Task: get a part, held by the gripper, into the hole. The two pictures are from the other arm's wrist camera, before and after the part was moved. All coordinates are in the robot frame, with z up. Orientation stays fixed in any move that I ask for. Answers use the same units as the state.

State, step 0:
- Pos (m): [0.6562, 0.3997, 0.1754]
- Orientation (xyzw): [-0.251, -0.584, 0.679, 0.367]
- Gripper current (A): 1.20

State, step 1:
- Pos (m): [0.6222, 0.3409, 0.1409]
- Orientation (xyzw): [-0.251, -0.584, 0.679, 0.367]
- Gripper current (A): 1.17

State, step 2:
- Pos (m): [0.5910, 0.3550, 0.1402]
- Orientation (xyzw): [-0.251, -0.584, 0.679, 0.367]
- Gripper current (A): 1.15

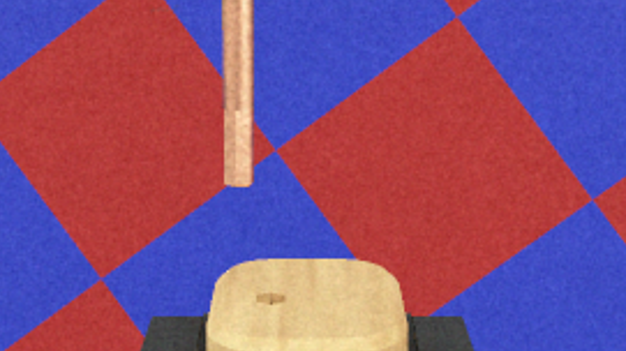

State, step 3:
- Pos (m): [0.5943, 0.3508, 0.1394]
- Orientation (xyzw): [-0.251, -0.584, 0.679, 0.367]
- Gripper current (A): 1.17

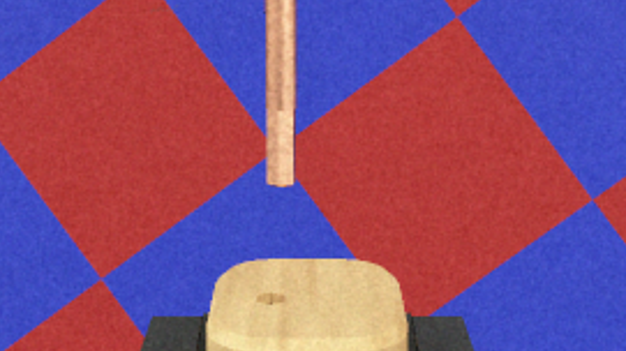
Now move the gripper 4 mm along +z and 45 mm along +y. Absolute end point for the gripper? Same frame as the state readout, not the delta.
[0.5943, 0.3958, 0.1434]
